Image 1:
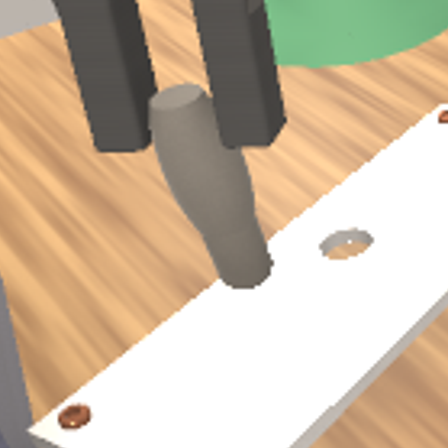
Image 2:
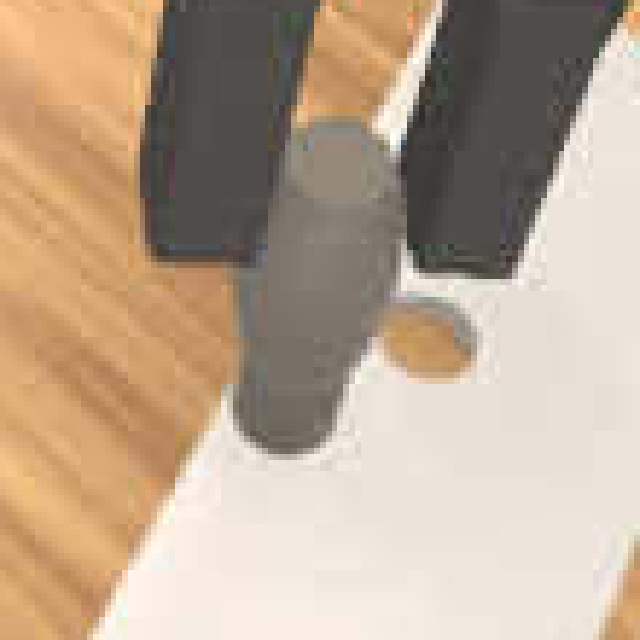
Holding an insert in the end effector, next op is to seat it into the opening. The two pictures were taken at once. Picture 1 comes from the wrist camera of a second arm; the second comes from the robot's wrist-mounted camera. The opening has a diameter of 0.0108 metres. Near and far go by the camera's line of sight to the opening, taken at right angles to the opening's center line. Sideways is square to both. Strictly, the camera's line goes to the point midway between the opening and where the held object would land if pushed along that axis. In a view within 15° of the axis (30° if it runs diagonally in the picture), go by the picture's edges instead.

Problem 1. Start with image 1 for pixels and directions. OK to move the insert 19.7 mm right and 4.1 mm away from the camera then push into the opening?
Not yet. Tilt the insert's upper end 4° right, pivoting on its leading end. Then make that move, and guide it straight in.
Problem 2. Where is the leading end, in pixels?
(249, 276)
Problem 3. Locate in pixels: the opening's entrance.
(346, 243)
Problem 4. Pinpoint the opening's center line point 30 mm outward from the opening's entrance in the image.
(316, 117)
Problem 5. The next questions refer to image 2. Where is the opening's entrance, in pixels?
(428, 335)
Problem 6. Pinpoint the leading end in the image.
(282, 417)
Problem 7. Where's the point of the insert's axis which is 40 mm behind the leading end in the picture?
(338, 167)
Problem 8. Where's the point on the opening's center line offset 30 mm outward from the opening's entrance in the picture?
(510, 158)
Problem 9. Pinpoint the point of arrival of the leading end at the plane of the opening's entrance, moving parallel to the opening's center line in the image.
(280, 422)
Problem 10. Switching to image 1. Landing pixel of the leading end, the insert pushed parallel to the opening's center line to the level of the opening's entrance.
(251, 280)
